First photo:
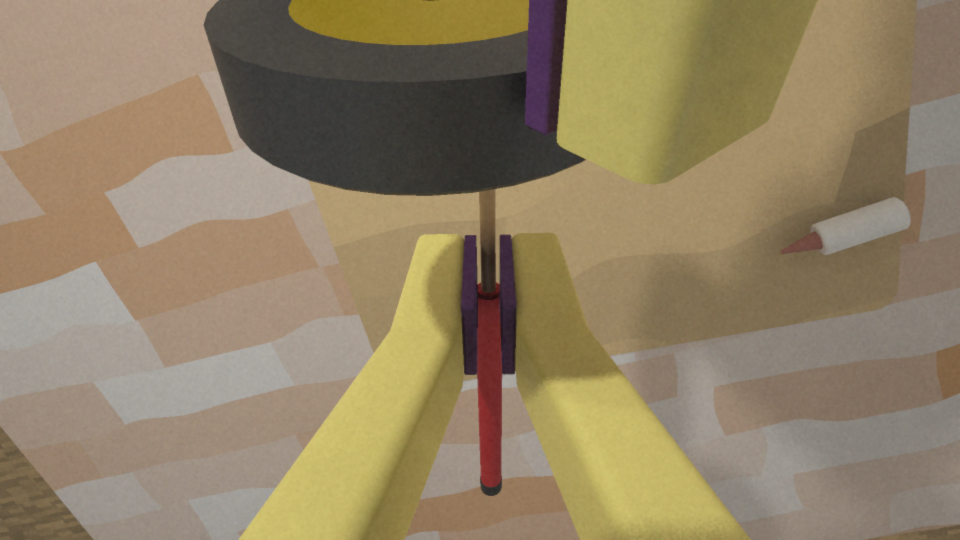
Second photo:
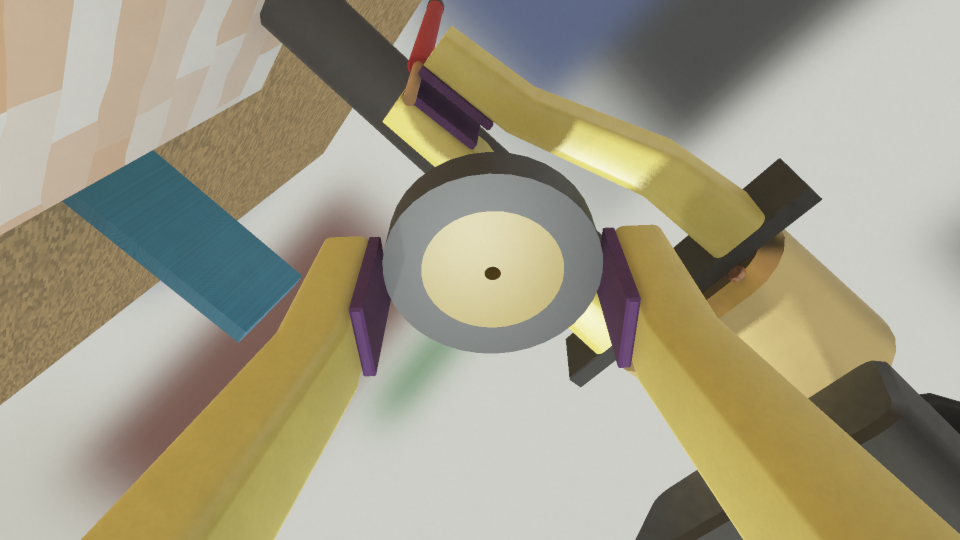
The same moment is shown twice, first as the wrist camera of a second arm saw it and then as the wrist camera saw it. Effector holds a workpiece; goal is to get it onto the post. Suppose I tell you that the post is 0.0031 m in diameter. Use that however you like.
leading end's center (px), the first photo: [439, 93]
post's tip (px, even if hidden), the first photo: [487, 181]
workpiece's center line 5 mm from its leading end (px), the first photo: [436, 48]
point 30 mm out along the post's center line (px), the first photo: [484, 10]
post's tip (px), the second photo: [409, 99]
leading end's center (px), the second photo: [491, 245]
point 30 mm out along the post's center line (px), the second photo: [394, 152]
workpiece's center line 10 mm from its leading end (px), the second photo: [492, 272]
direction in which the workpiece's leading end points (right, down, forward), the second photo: [0.00, -0.57, 0.82]
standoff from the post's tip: 29.3 mm
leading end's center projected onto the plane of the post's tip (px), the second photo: [489, 183]
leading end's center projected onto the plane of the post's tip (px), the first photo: [452, 285]

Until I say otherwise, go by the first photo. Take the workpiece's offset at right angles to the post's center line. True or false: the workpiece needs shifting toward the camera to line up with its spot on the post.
False

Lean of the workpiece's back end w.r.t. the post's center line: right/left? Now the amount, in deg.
0 degrees

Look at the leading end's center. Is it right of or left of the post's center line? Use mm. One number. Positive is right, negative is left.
-6.3

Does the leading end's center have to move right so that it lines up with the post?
yes

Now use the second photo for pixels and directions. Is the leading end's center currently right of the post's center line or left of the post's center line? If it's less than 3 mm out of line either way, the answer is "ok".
right

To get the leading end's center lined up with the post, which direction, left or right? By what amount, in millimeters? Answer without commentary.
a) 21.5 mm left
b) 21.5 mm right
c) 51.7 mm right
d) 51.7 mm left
a
